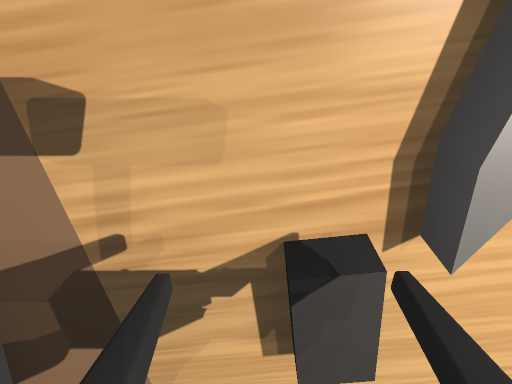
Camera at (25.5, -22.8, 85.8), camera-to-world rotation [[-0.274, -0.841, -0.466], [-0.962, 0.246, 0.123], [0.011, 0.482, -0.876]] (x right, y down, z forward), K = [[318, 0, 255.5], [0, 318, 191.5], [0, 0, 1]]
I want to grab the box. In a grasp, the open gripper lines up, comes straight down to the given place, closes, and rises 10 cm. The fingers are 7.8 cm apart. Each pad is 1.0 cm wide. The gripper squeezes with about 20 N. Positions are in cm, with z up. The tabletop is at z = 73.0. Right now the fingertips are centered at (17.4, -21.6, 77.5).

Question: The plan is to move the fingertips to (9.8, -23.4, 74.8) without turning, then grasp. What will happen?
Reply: It's held firmly, and lifts cleanly.

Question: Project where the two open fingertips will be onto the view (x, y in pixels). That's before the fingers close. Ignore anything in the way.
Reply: (271, 338) and (417, 336)

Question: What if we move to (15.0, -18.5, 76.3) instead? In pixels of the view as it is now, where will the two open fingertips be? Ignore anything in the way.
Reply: (134, 317) and (314, 315)

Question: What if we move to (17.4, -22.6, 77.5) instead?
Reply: (199, 275) and (423, 273)

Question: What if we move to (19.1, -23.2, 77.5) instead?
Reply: (198, 234) and (440, 232)
